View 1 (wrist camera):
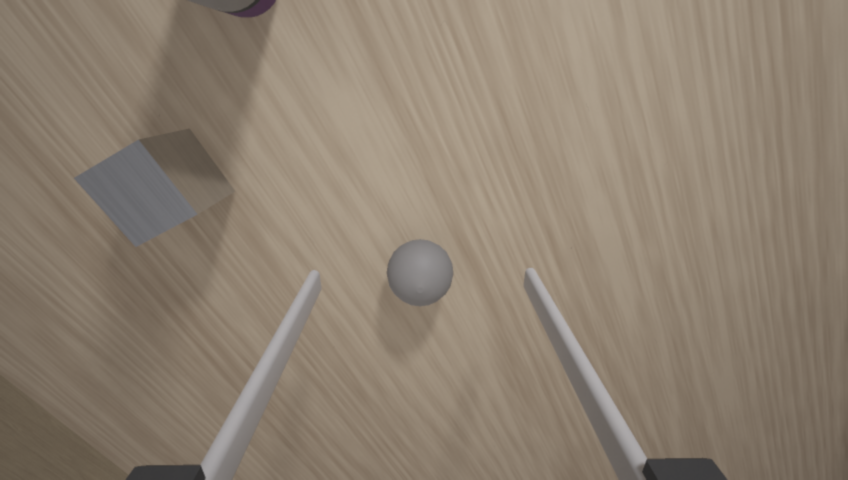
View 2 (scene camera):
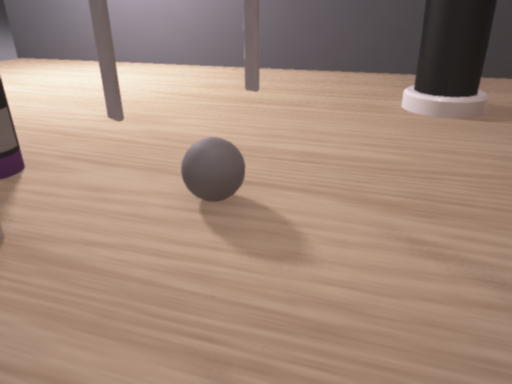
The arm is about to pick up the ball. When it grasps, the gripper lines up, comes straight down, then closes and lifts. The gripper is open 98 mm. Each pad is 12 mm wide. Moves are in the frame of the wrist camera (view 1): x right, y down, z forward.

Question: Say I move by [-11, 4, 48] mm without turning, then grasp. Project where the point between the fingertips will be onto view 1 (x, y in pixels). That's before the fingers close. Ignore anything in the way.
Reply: [405, 276]

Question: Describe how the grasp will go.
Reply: It's held firmly, and lifts cleanly.

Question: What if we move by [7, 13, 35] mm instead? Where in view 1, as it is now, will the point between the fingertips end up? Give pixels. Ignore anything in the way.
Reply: [434, 295]

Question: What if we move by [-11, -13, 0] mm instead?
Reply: [400, 251]

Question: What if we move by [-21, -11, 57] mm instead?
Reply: [390, 252]
